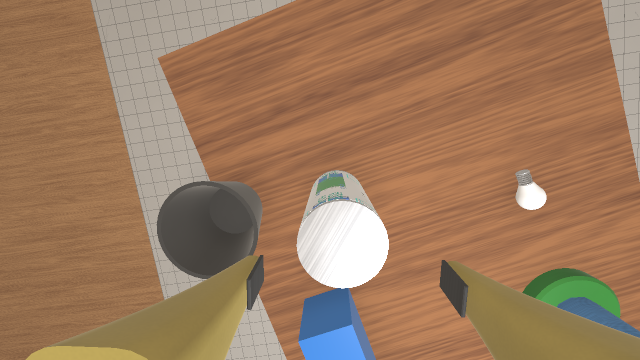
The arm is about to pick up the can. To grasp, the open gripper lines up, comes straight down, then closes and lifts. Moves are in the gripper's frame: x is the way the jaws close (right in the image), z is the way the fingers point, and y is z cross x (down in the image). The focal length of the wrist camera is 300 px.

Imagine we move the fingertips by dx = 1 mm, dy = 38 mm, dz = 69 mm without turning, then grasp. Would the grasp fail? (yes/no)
yes

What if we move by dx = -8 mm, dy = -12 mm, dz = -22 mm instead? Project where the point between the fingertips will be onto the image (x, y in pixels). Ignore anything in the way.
(331, 266)

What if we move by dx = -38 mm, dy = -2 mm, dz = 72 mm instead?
(285, 214)

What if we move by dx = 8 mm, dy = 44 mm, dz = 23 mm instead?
(361, 331)

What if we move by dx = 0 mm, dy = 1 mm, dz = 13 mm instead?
(349, 259)

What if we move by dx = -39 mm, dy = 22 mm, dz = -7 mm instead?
(253, 327)

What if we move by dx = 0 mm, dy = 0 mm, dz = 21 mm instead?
(348, 250)

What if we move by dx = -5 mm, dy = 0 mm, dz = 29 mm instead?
(336, 243)

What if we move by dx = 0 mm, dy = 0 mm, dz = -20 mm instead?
(355, 297)
